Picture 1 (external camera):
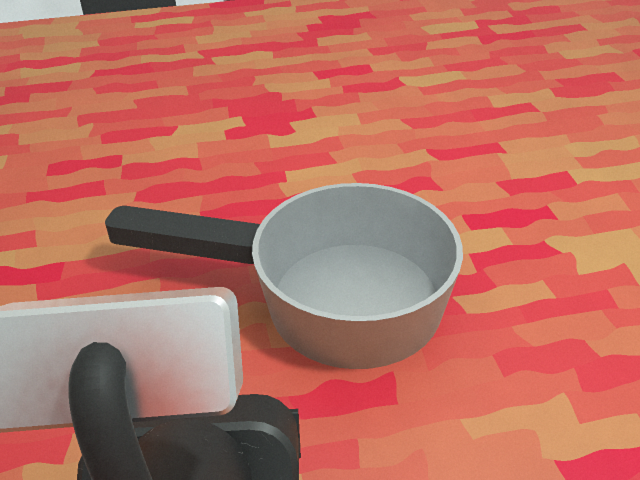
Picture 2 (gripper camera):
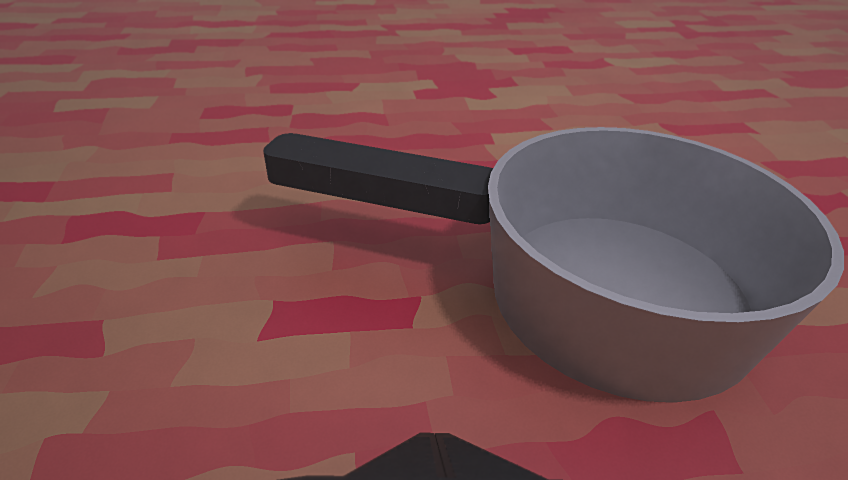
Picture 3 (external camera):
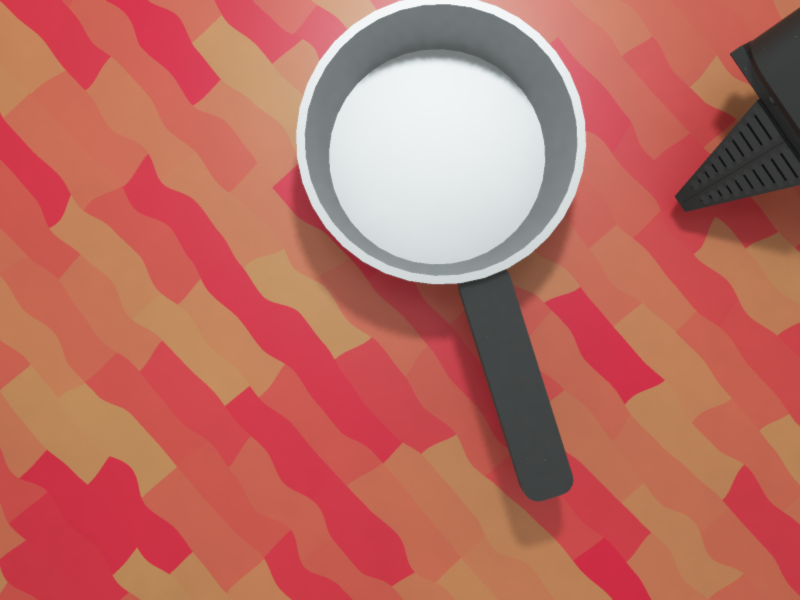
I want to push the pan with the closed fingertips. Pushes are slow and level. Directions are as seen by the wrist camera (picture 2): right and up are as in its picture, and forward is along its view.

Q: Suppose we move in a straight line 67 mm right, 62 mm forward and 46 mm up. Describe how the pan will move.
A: It slides along with almost no turn.

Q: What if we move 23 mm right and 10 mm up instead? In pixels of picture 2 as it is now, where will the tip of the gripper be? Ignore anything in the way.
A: [513, 413]

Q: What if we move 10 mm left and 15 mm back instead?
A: [397, 469]
